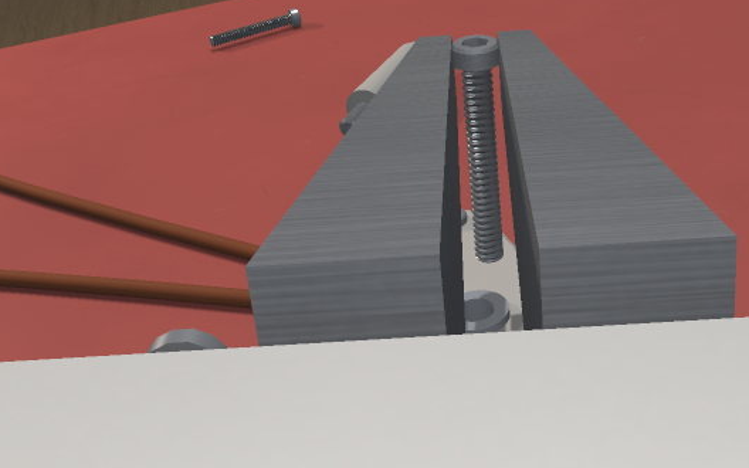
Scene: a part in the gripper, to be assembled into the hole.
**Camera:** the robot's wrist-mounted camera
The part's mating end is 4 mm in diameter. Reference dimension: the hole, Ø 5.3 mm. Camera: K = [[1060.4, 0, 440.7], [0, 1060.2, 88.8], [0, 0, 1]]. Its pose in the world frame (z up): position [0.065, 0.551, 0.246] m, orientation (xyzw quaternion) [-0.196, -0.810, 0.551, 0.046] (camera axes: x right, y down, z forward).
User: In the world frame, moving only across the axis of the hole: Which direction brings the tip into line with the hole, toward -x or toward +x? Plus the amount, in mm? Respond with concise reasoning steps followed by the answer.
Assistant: Move to the right ≈ -3.0 mm, along [-0.95, 0.33, 0.00]
Move further from the camera ≈ -3.5 mm, along [-0.33, -0.95, 0.00]
x: -3.0 × -0.95 + -3.5 × -0.33 = 4.0 mm
Final answer: 4.0 mm +x

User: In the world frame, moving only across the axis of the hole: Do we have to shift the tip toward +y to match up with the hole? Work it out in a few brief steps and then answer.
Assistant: Move to the right ≈ -3.0 mm, along [-0.95, 0.33, 0.00]
Move further from the camera ≈ -3.5 mm, along [-0.33, -0.95, 0.00]
y: -3.0 × 0.33 + -3.5 × -0.95 = 2.3 mm
Final answer: yes

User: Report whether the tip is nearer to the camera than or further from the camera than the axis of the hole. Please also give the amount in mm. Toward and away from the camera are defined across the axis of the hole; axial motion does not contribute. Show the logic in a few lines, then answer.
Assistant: Tip at [489, 255], hole at [475, 309]
Gap along the axis ≈ 5.9 mm
Pushed straight in, it lands at [494, 292]
Its miss has a component of 14.7 px further from the camera
Scale that way ≈ 4.23 px/mm
Offset = 14.7 / 4.23 = 3.5 mm
Final answer: 3.5 mm further

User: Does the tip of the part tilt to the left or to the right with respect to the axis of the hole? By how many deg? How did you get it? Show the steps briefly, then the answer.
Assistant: Tip at [489, 255]
30 mm back along its center line: [475, 49]
If it were straight, that would be at [459, 51]
The difference has a component of 15.7 px to the right
At about 8.02 px/mm, that's 15.7 / 8.02 = 2.0 mm
Its top leans asin(2.0 / 30) = 4° that way, so its tip points to the left
Final answer: 4° left

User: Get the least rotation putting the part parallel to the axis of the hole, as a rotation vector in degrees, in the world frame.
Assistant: [1, 4, 0]

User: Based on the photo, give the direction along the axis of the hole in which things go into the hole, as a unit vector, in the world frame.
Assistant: [0.00, 0.00, -1.00]

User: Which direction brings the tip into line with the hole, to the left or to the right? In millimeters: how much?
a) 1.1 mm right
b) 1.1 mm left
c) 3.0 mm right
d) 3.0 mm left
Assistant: d

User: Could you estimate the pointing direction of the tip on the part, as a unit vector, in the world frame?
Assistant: [0.06, -0.02, -1.00]

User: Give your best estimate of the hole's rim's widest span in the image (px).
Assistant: 39

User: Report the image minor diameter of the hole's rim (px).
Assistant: 23

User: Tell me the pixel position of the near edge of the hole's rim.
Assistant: [476, 321]

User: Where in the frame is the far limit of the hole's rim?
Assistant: [473, 298]

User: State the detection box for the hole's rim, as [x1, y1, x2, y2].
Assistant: [455, 298, 494, 321]

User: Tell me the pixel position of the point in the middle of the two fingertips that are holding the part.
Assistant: [476, 66]

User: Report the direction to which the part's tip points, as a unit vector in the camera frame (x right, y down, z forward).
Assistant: [0.08, 0.92, 0.39]

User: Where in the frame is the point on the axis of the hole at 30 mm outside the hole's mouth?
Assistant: [444, 108]

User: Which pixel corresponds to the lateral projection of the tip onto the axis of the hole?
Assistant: [469, 273]
